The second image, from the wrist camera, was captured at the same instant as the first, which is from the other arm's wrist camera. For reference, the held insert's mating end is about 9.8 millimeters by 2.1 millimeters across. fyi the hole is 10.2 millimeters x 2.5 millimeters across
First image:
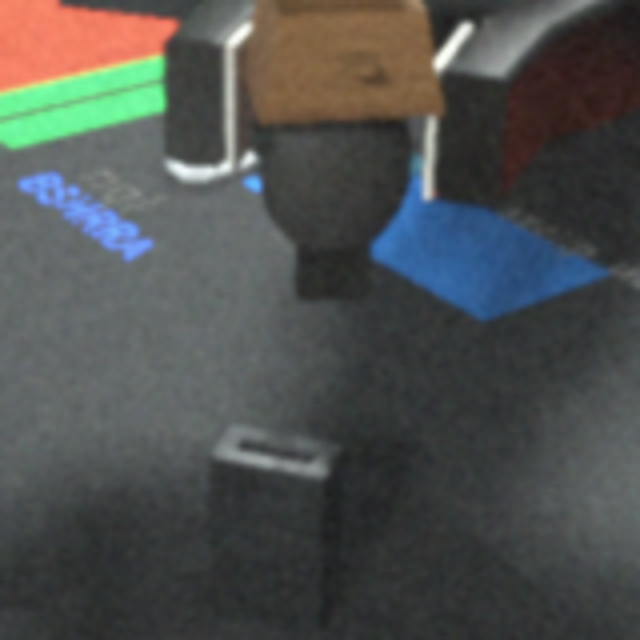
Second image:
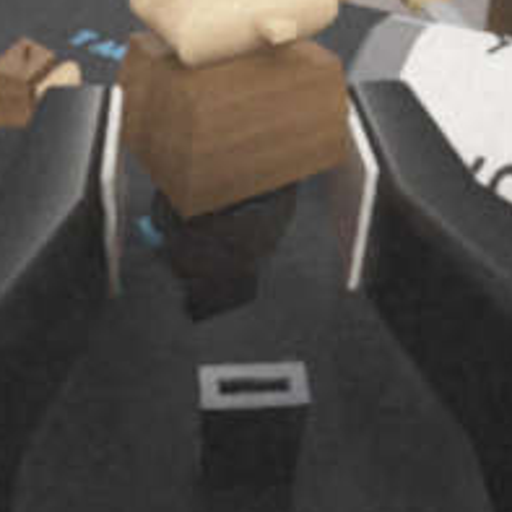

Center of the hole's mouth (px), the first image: (276, 450)
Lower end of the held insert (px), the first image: (332, 296)
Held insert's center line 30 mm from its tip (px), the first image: (339, 80)
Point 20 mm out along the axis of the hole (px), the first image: (278, 324)
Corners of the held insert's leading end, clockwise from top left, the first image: (296, 295), (365, 291), (367, 298), (298, 302)
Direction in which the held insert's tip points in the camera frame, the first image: [0.00, 0.86, 0.51]
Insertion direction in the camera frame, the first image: [0.00, 0.86, 0.51]
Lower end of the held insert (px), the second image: (220, 308)
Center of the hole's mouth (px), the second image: (254, 385)
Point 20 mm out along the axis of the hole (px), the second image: (262, 303)
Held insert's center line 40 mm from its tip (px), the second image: (232, 57)
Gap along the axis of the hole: 23 mm
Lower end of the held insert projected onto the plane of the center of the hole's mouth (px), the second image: (215, 404)
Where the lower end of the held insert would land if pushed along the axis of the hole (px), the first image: (327, 445)
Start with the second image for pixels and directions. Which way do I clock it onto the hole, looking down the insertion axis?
Clockwise
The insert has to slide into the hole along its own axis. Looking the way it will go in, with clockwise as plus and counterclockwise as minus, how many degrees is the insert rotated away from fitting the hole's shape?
-26°
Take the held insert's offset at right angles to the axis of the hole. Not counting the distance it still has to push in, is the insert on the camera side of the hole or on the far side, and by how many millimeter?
On the camera side, 5 mm.
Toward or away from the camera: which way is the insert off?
Toward the camera
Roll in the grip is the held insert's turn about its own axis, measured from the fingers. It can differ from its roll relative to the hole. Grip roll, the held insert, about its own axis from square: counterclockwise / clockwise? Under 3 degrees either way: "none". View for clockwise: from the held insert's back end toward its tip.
Counterclockwise
